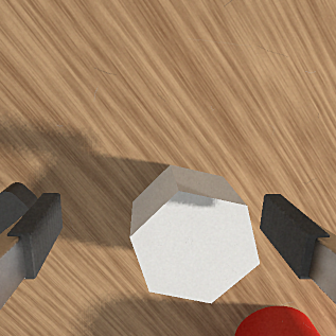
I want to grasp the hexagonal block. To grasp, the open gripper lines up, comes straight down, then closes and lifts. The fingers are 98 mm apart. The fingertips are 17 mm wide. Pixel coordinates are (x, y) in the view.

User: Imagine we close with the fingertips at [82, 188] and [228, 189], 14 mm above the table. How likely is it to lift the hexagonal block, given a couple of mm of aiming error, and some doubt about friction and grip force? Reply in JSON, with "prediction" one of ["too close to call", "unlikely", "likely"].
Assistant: {"prediction": "unlikely"}
